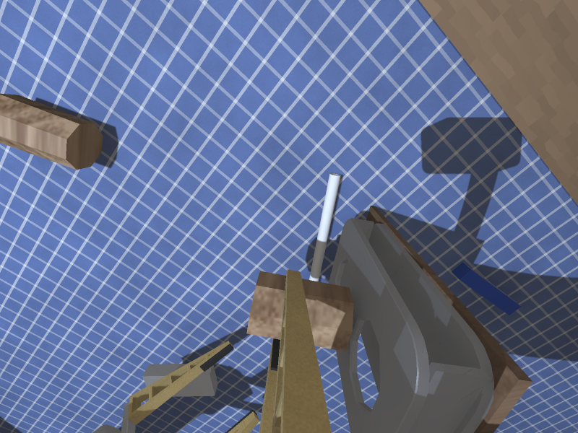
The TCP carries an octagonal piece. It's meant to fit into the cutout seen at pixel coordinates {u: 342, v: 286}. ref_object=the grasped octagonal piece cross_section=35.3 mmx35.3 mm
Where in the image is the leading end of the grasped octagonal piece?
(344, 318)
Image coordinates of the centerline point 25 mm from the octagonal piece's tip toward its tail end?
(303, 311)
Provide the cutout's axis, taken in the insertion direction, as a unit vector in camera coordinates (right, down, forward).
[0.99, 0.15, 0.03]
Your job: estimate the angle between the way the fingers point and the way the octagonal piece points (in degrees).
92
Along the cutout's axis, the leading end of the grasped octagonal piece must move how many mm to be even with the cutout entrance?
4 mm
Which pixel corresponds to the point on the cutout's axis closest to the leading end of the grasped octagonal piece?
(336, 286)
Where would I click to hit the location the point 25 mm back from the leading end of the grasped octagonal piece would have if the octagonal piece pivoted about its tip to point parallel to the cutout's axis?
(303, 312)
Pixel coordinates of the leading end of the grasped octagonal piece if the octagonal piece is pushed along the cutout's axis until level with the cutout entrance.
(350, 319)
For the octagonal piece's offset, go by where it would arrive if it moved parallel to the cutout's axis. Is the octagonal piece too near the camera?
Yes
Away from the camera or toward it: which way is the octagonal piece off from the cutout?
toward
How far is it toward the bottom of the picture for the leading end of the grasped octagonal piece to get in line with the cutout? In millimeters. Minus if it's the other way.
-20
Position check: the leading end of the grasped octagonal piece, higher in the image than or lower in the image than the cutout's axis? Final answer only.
Lower
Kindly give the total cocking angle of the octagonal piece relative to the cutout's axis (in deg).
2
